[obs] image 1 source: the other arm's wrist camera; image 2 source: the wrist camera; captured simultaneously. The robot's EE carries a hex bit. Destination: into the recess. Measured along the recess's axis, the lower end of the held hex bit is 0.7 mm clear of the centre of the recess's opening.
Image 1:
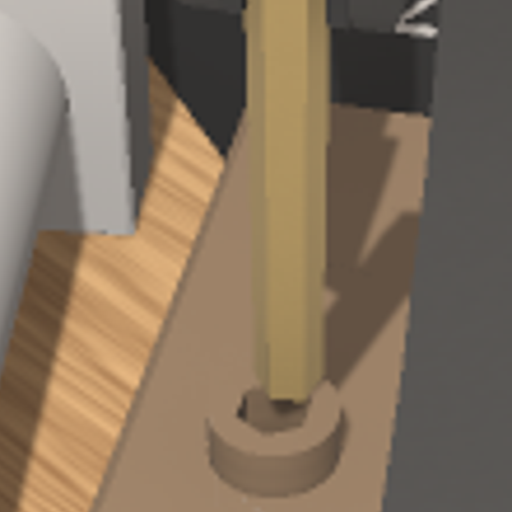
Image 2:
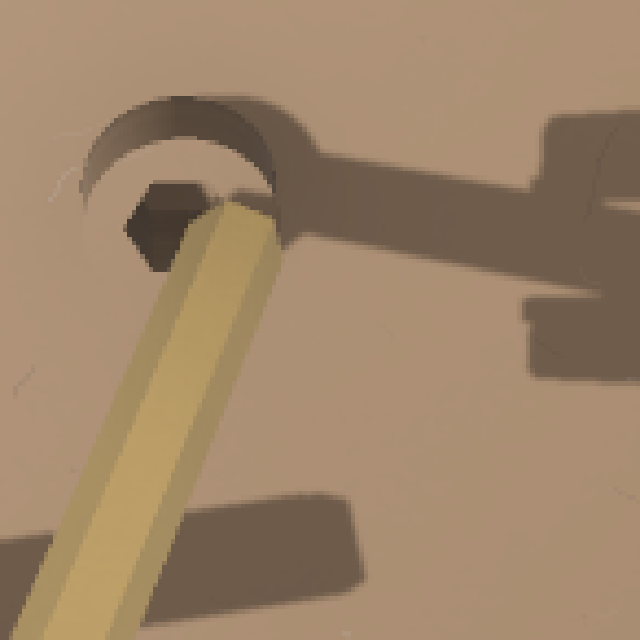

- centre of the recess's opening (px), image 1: (274, 408)
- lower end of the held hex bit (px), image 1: (288, 376)
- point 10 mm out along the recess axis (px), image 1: (272, 315)
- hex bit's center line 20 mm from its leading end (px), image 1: (288, 238)
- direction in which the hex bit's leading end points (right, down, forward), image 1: [-0.06, 0.50, 0.87]
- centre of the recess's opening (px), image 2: (180, 226)
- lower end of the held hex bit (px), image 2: (237, 239)
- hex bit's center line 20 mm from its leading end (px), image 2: (147, 456)
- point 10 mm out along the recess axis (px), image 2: (185, 321)
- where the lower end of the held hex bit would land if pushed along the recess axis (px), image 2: (237, 232)
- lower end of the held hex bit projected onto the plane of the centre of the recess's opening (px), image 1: (288, 383)
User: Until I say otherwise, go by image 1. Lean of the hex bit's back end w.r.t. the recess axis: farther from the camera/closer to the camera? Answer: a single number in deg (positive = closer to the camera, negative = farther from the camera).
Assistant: 16
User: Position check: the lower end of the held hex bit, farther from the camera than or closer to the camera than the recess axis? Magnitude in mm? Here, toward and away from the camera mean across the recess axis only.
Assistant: 2.9 mm farther
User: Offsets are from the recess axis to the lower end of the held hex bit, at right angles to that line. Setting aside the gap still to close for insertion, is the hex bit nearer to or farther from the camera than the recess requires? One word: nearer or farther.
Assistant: farther
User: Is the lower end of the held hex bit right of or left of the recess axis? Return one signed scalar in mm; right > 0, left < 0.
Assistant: 1.2
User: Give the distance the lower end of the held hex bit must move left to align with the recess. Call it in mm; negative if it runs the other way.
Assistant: 1.2
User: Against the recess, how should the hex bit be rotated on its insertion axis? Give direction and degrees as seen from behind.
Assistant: Anticlockwise 20°
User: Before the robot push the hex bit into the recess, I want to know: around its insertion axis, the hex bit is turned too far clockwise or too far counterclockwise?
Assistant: Too far clockwise
